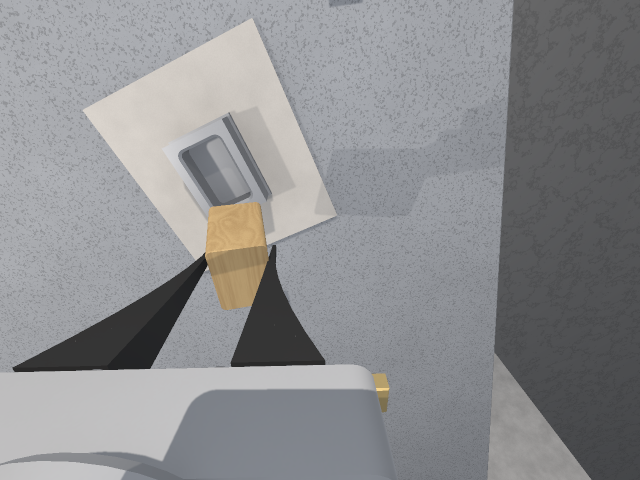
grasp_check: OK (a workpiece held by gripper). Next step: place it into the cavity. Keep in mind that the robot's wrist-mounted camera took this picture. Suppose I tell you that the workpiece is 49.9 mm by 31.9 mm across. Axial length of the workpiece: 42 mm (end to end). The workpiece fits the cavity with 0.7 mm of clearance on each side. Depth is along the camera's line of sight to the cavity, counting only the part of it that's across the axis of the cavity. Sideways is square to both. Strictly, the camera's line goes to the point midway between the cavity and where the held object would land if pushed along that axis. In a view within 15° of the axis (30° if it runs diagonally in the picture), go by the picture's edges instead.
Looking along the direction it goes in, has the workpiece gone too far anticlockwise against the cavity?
No
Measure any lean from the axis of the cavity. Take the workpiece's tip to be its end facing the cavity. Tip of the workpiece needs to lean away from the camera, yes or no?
Yes
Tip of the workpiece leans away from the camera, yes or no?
No
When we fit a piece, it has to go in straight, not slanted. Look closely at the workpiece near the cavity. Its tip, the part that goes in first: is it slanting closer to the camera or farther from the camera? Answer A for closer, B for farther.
A
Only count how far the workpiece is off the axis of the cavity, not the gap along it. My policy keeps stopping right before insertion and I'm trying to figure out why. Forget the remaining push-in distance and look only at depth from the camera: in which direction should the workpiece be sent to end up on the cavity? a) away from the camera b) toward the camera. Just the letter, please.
b
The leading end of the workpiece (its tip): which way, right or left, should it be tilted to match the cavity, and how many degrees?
Right, 15°
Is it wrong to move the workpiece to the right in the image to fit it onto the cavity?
Yes
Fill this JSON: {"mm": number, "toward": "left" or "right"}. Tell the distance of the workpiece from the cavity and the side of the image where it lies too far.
{"mm": 33, "toward": "right"}
